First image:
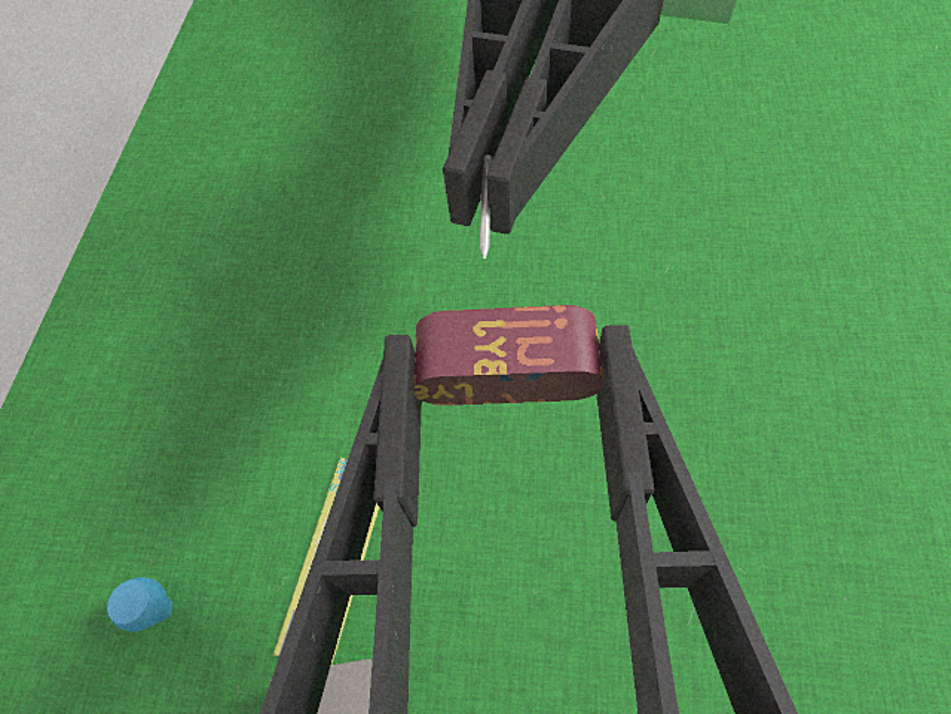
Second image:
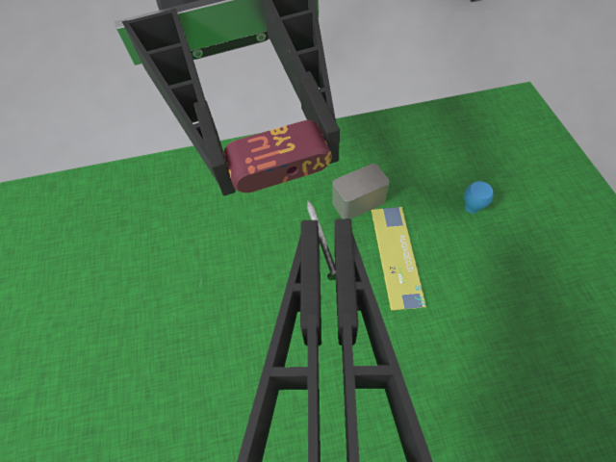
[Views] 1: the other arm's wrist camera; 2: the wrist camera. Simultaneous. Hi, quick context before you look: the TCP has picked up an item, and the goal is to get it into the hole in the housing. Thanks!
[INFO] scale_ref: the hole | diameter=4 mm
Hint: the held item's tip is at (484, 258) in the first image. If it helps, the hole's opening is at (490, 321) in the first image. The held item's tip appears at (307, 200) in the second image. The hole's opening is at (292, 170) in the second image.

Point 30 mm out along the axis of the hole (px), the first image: (487, 214)
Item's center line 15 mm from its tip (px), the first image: (485, 207)
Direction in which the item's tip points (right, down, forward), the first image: [-0.02, 0.87, -0.49]
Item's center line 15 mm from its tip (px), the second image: (321, 237)
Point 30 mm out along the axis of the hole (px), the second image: (319, 238)
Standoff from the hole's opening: 15.5 mm
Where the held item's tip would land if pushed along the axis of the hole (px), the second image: (294, 167)
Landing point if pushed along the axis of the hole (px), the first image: (485, 317)

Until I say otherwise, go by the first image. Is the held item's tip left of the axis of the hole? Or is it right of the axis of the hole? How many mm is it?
0.9 mm left

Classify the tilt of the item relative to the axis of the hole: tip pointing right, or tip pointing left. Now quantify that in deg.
2° left

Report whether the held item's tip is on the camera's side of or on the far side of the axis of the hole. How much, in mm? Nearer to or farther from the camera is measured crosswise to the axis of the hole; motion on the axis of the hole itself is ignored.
1.7 mm to the camera's side

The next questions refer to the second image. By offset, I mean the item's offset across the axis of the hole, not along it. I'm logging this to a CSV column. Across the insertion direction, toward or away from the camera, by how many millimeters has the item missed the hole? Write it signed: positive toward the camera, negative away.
1.6

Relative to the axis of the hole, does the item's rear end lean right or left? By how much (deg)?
2° left

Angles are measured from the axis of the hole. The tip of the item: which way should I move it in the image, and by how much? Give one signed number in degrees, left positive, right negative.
2°
